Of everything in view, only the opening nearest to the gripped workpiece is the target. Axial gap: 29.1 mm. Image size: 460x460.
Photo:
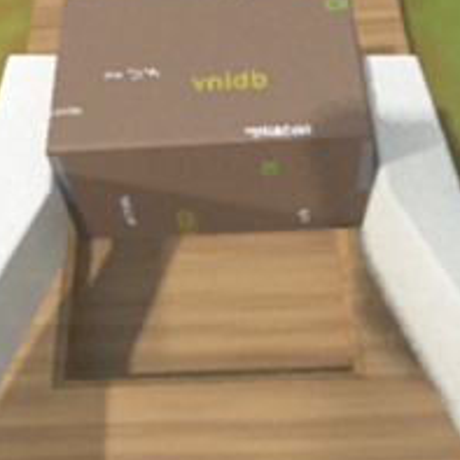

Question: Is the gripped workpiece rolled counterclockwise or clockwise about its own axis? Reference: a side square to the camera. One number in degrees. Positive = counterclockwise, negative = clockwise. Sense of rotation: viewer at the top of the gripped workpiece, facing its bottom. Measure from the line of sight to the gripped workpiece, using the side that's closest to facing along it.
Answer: -5
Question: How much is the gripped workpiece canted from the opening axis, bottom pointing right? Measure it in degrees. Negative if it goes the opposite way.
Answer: 0
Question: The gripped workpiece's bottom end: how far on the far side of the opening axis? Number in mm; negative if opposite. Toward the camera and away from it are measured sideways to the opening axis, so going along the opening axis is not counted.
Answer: 5.9
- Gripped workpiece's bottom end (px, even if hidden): x=217, y=155
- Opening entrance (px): x=204, y=274
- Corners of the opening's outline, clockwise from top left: x=77, y=195, x=331, y=183, x=355, y=367, x=61, y=377
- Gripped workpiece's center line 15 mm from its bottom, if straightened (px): x=210, y=101
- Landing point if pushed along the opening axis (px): x=228, y=239
